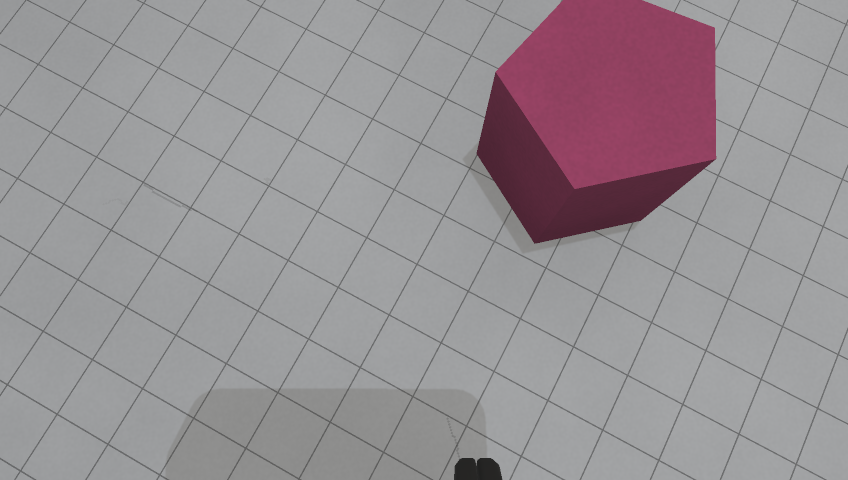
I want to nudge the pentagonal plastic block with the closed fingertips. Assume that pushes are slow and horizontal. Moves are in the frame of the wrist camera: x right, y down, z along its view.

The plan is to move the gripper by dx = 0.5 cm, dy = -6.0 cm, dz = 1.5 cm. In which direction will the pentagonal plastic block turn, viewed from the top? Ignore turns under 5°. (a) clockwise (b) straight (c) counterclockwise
a

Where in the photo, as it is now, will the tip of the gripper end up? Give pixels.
[495, 134]

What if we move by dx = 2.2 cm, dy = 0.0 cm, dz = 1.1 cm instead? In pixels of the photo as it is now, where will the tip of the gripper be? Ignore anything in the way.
[588, 449]

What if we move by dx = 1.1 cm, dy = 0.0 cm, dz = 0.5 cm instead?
[533, 459]
